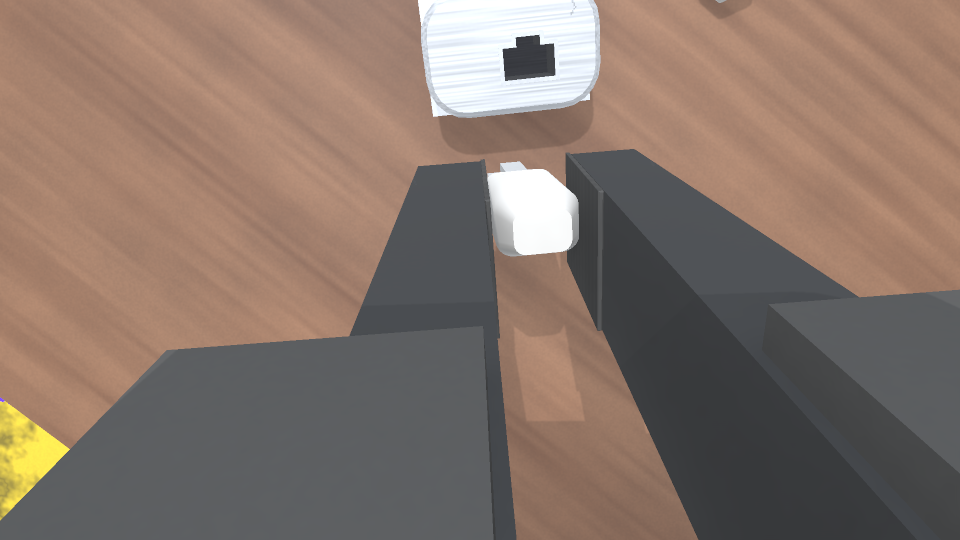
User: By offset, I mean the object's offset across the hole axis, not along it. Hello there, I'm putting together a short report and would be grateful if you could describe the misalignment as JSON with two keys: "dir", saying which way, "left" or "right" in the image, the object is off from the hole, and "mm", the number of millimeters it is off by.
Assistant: {"dir": "left", "mm": 4.1}
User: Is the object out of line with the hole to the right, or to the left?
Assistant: left
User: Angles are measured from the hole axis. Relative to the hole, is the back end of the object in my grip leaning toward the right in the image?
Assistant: Yes
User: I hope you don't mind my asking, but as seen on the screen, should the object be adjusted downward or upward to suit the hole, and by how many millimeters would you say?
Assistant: Upward, 28.6 mm
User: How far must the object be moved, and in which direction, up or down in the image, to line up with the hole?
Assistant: 28.6 mm up
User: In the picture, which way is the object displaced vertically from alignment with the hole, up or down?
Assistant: Down
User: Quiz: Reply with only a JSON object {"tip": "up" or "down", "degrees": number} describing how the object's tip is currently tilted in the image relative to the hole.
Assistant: {"tip": "down", "degrees": 3.3}
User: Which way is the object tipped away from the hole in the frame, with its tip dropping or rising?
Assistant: dropping
